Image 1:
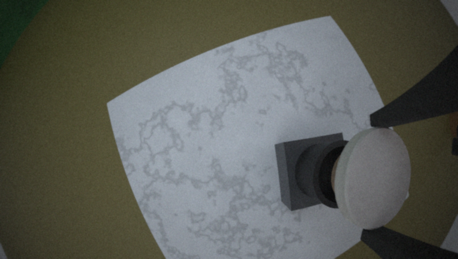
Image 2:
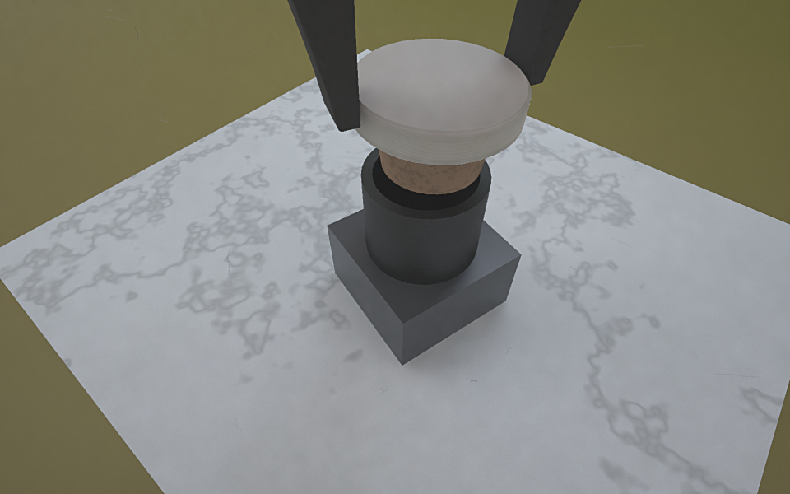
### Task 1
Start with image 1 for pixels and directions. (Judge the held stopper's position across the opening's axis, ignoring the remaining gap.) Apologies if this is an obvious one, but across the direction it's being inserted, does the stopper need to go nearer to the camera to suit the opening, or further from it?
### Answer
nearer
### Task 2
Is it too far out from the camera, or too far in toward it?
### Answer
Too far out from the camera, 3 mm.
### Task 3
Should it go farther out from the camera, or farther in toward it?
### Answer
Farther in toward the camera, 3 mm.
